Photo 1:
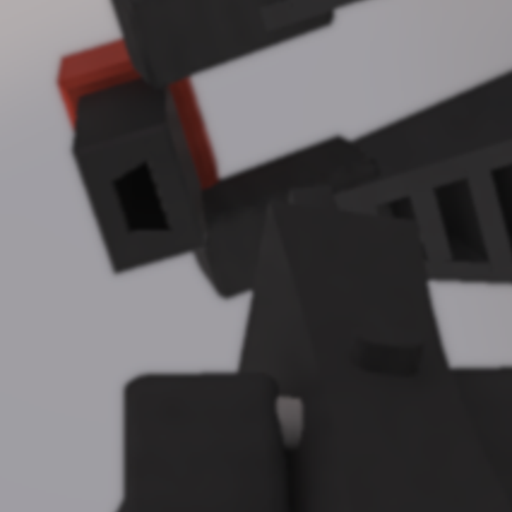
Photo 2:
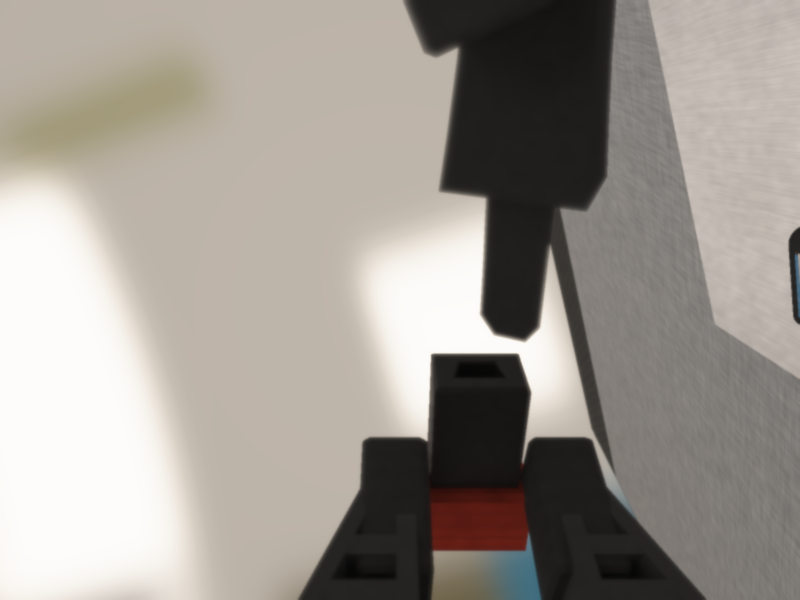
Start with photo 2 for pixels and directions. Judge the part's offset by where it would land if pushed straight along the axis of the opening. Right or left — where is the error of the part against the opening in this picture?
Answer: Right

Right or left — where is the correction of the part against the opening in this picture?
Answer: Left

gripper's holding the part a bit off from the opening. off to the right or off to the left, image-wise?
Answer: to the right

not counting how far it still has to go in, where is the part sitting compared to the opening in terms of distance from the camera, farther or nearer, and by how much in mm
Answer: nearer, 10.8 mm

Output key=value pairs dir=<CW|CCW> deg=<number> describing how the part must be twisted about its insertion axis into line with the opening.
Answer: dir=CCW deg=26.0

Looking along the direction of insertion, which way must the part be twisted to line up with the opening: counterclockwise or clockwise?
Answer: counterclockwise

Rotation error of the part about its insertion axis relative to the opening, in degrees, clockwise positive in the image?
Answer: +26.0
